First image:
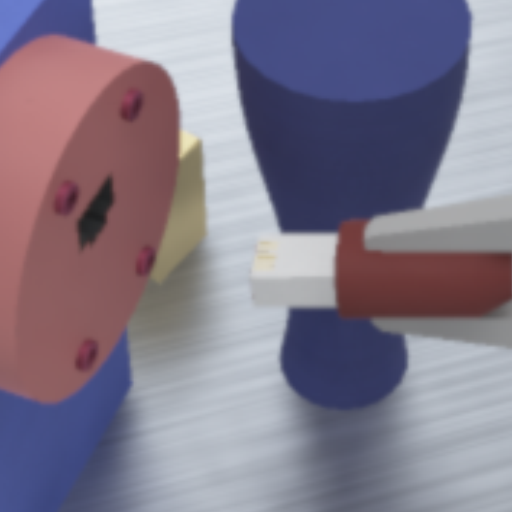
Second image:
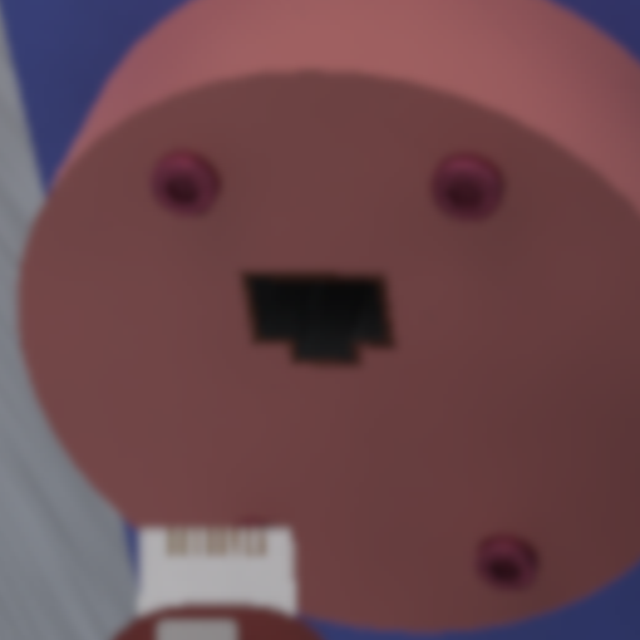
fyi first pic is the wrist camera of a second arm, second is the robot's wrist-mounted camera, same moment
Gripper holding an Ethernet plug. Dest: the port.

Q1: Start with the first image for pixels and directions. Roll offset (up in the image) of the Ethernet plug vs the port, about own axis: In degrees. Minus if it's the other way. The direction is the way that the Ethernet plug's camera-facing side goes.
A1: 8.2

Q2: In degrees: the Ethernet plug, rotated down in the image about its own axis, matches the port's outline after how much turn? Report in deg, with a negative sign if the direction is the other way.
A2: 8.2

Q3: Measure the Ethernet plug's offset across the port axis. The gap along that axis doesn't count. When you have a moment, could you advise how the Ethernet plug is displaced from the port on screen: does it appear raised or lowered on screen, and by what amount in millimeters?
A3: Lowered, 2 mm

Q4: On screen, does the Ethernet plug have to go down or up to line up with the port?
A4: Up

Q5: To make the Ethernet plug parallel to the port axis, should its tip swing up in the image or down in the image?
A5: up

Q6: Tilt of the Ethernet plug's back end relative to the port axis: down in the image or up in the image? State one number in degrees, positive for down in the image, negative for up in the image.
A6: -17.0

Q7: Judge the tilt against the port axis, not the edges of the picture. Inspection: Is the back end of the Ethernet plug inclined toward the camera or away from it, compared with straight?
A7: The back end is inclined 4.6° away from the camera.
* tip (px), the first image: x=255, y=270
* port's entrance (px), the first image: x=95, y=212
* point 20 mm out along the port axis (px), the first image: x=197, y=243
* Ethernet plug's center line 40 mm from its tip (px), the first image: x=483, y=267
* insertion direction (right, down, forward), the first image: [-0.95, -0.24, 0.22]
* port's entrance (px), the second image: x=317, y=309
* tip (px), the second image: x=215, y=561
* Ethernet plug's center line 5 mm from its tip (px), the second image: x=216, y=599
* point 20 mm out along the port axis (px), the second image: x=264, y=456
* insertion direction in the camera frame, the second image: [0.26, -0.63, 0.73]
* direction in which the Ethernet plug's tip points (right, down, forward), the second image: [0.00, -0.52, 0.86]
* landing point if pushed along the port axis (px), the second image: x=305, y=317
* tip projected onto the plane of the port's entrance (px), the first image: x=92, y=220
